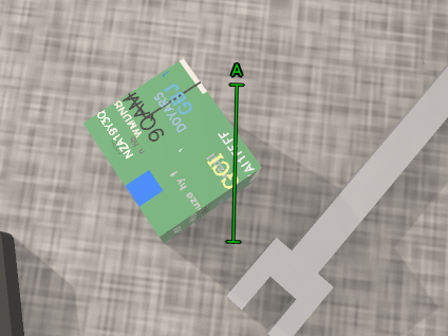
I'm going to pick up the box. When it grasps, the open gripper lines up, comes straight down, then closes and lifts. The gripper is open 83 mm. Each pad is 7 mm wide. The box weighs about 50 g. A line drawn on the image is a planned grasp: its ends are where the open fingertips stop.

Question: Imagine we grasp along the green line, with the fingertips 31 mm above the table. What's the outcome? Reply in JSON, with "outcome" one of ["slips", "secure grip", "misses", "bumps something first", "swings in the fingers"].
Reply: {"outcome": "slips"}
